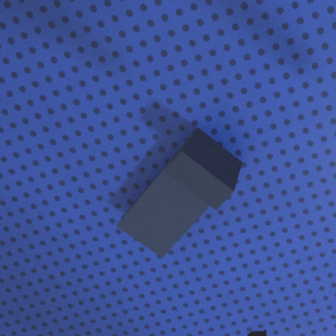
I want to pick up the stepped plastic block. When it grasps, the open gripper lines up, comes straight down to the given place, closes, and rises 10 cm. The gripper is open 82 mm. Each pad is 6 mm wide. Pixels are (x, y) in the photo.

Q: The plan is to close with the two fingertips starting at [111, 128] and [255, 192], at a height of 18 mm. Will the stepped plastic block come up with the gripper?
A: Yes.
